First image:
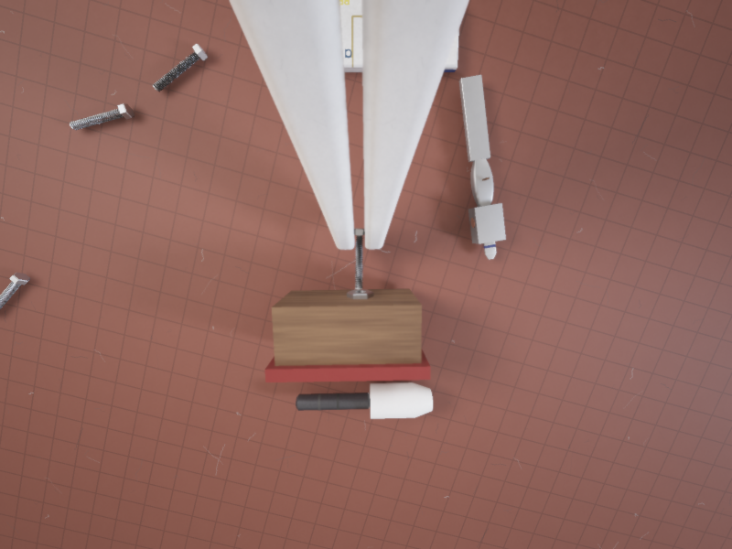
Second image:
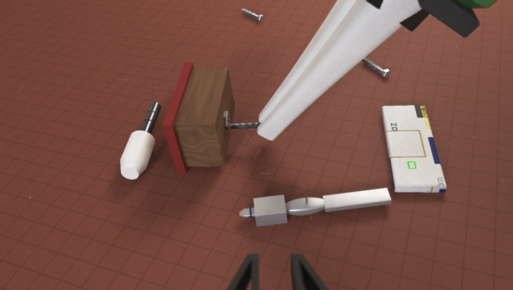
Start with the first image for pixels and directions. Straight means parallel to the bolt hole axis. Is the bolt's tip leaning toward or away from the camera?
It's leaning away from the camera.

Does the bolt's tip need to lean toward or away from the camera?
It needs to lean toward the camera.

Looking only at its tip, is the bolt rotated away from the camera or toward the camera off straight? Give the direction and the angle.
Away from the camera, 3°

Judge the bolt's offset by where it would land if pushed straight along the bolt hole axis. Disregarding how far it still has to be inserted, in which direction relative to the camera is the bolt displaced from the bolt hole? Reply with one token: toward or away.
away

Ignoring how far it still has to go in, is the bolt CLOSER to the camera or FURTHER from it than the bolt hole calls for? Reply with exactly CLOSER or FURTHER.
FURTHER
